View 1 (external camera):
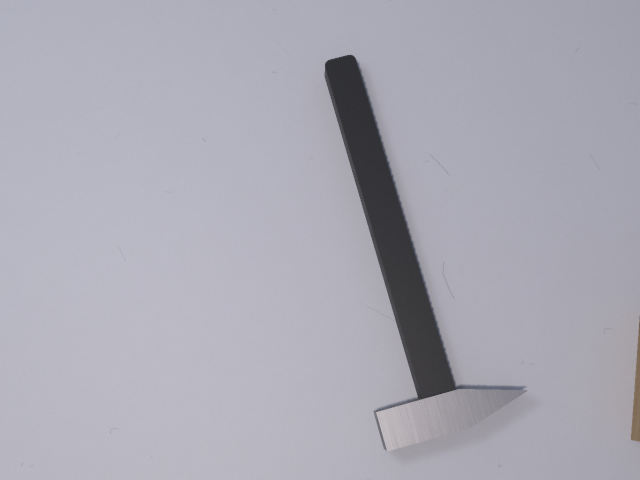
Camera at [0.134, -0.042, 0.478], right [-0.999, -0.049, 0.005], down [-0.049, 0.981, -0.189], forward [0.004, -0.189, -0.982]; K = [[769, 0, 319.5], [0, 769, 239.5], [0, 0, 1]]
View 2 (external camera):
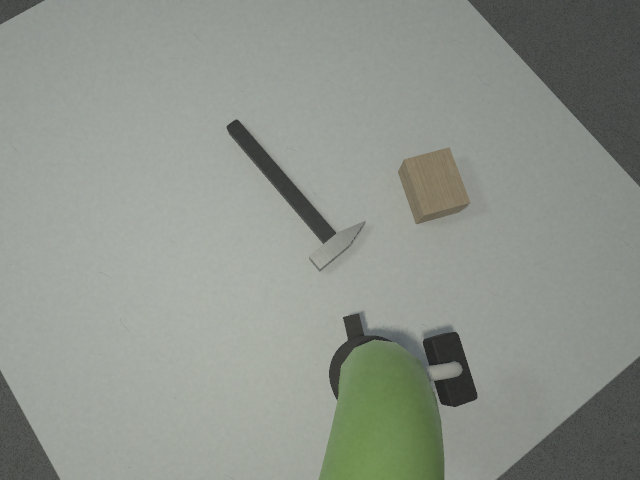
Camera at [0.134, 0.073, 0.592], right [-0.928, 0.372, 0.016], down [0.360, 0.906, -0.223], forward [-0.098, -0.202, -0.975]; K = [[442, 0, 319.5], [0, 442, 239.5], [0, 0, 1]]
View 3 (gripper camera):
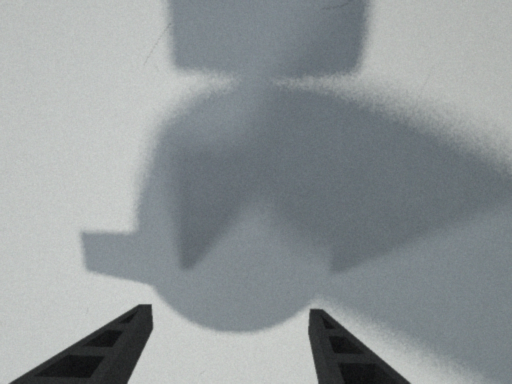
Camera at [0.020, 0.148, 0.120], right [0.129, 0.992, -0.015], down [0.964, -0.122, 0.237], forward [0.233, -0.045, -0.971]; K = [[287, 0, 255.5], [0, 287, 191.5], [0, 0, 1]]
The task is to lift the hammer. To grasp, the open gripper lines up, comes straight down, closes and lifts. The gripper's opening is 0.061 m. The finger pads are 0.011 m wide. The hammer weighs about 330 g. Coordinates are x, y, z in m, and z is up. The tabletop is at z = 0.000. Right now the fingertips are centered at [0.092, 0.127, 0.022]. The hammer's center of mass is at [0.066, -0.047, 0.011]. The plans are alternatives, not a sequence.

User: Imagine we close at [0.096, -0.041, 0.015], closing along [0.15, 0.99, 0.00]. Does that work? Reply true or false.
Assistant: false

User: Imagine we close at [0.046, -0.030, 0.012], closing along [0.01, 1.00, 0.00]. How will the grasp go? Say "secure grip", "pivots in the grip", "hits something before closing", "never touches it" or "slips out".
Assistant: secure grip

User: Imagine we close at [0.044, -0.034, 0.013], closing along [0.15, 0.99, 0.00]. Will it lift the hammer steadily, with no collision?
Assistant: Yes.
